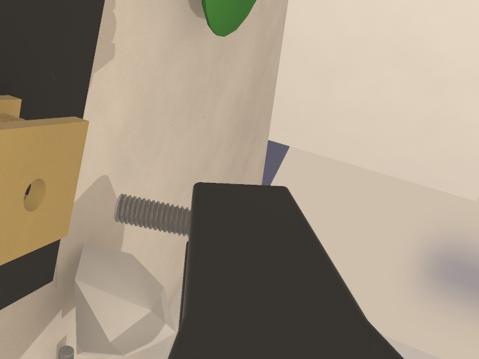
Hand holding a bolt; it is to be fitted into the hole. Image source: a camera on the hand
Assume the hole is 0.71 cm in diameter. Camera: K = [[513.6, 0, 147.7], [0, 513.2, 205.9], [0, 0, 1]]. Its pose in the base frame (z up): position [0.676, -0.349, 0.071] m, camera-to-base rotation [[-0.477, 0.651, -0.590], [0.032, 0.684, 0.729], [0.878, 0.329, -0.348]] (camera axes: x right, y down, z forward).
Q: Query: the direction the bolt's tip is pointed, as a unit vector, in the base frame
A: [0.24, -0.06, -0.97]

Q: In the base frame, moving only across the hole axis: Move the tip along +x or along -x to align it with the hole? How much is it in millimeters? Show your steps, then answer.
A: Move toward the bottom of the picture ≈ 3.8 mm, along [0.80, 0.59, 0.00]
Move to the far side ≈ -4.1 mm, along [-0.59, 0.80, 0.00]
x: 3.8 × 0.8 + -4.1 × -0.59 = 5.5 mm
=> +x, 5.5 mm

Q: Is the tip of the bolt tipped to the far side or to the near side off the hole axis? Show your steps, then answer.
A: If it were straight, the bolt would be seen about 67° from end-on
It's seen about 78° from end-on
Its back end leans 78 - 67 = 11° to the far side, so its tip points to the near side
=> Near side

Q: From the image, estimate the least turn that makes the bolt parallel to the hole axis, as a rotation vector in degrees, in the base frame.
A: [3, 14, 0]

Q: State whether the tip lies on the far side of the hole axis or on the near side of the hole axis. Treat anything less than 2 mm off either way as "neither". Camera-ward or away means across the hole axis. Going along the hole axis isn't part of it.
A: Far side

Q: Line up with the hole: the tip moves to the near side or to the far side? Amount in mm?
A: Near side, 4.1 mm

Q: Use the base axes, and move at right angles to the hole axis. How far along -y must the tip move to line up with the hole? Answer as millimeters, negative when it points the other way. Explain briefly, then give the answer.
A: Move toward the bottom of the picture ≈ 3.8 mm, along [0.80, 0.59, 0.00]
Move to the far side ≈ -4.1 mm, along [-0.59, 0.80, 0.00]
y: 3.8 × 0.59 + -4.1 × 0.8 = -1.0 mm
=> 1.0

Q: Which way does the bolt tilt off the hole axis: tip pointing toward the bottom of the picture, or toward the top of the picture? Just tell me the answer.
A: Down

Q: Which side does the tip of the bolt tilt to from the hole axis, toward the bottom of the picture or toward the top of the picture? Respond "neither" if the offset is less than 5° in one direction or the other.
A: Down
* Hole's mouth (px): [35, 195]
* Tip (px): [118, 207]
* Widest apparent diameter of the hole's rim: 35 px
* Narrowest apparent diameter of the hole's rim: 19 px
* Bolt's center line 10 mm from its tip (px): [167, 218]
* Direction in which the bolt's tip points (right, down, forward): [-0.97, -0.20, 0.16]
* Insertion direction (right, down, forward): [-0.88, -0.33, 0.35]
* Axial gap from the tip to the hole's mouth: 16.2 mm
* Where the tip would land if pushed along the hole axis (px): [51, 182]
